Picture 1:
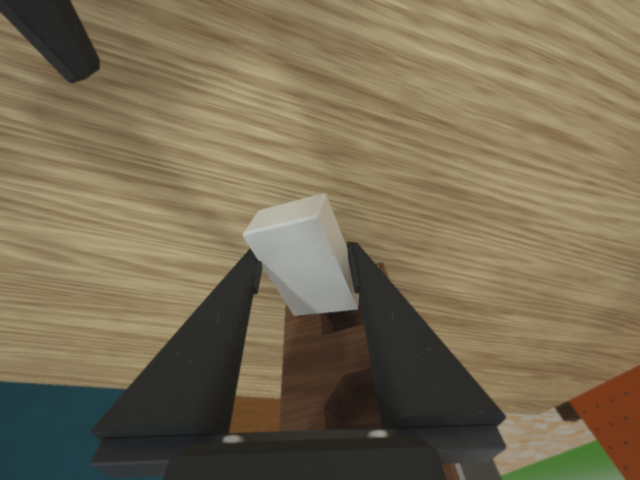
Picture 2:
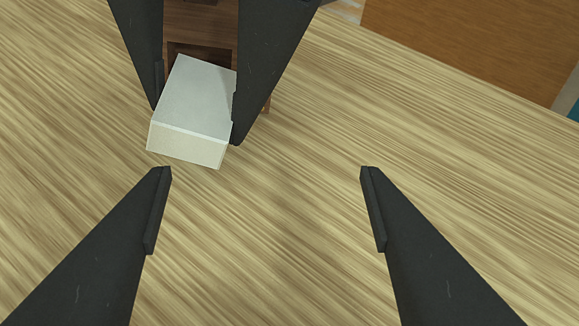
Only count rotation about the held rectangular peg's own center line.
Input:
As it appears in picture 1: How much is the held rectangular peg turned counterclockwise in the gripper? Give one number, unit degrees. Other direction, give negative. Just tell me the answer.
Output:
-13
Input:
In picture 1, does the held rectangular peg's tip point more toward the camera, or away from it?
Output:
away
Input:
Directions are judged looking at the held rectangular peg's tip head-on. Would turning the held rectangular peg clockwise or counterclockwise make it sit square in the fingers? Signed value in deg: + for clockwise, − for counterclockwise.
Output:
+13
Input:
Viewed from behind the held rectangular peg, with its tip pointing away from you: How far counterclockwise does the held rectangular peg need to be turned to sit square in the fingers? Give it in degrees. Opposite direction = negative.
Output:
+13
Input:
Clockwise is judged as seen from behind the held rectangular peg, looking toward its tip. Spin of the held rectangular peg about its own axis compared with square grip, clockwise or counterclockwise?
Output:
clockwise
